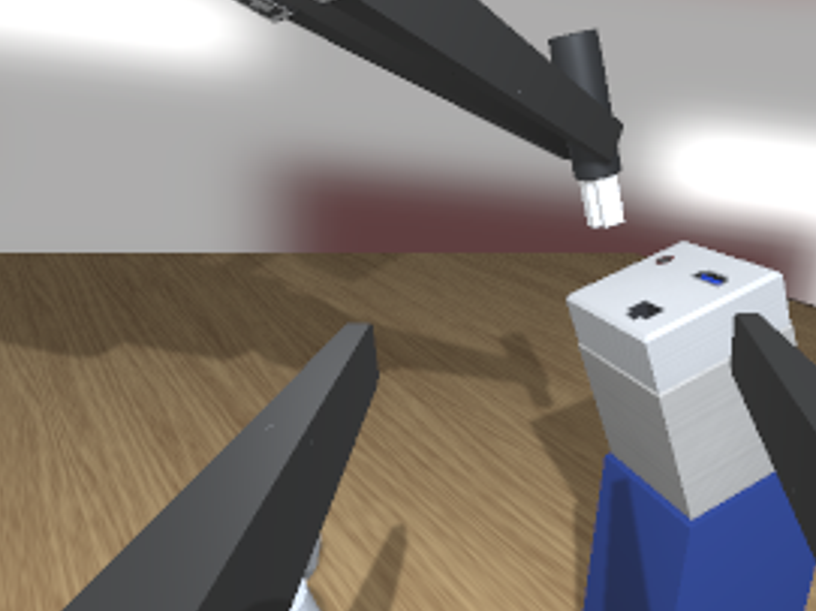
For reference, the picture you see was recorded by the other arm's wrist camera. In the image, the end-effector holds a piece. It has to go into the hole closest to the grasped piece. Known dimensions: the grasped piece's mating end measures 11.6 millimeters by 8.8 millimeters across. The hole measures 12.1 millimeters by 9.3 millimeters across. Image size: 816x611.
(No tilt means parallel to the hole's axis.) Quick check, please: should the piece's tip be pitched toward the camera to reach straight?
No
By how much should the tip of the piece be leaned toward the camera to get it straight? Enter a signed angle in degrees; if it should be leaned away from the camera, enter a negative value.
-4°
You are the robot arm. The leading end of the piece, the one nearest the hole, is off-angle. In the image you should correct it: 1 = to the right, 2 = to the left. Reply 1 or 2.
1
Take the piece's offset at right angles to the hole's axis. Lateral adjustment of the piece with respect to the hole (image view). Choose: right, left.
Right
